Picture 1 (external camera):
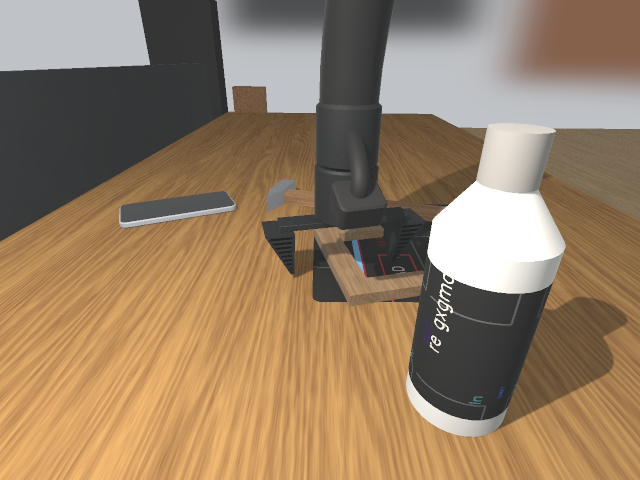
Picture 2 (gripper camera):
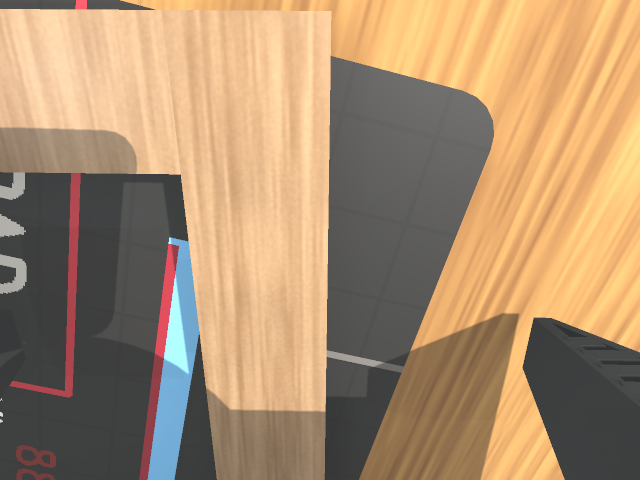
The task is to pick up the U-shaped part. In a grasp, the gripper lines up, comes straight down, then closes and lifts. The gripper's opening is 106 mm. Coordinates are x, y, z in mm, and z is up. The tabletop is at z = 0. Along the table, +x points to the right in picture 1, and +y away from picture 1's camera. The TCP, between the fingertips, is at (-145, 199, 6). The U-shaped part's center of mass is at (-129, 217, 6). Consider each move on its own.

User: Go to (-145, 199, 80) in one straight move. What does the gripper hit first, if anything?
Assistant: Nothing

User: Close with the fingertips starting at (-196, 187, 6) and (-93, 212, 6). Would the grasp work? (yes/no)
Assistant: yes

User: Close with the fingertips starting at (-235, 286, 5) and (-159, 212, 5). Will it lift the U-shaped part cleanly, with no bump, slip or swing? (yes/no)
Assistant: no

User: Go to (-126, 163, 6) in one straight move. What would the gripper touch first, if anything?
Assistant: The U-shaped part

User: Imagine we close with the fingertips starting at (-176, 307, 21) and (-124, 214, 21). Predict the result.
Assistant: The fingers miss it, and close on air.

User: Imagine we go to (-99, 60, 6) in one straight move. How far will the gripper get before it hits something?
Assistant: About 30 mm

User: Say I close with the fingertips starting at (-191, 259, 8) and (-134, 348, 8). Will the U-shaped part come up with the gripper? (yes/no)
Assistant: no

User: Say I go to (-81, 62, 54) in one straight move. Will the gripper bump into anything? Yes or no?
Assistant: Yes

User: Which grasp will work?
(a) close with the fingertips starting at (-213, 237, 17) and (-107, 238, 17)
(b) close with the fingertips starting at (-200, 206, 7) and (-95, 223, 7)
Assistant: (b)

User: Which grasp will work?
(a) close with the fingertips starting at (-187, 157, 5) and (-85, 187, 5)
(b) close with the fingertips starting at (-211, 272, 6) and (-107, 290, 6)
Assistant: (a)

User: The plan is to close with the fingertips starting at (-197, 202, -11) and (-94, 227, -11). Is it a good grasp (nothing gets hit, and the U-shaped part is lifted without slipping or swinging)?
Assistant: No.
